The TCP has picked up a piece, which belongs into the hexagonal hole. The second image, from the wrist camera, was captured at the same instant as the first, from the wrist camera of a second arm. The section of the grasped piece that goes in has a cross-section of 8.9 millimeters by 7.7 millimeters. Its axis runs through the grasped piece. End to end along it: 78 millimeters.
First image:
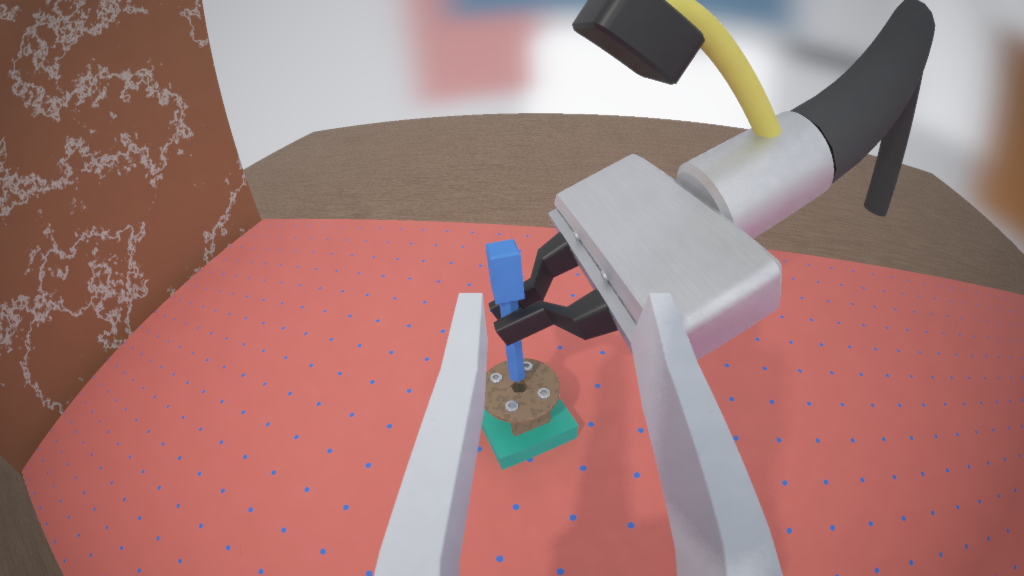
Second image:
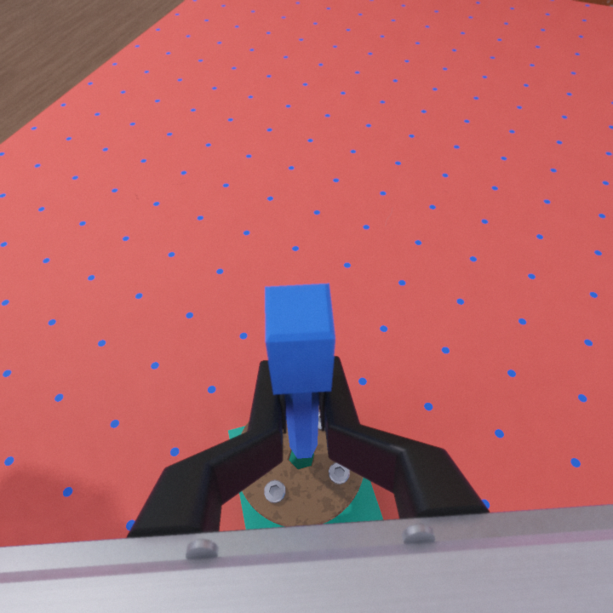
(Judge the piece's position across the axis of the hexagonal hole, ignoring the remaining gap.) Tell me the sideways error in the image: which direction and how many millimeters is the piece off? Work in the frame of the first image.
Left, 1 mm
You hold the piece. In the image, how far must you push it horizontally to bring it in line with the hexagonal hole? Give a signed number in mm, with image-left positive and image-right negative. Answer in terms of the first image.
-1 mm
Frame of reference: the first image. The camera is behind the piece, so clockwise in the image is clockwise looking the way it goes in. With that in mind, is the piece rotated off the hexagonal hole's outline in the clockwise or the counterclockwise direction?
It's rotated off in the clockwise direction.
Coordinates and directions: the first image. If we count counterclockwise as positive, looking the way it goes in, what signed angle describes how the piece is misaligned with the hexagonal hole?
-12°
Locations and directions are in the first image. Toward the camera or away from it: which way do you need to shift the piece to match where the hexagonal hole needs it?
Toward
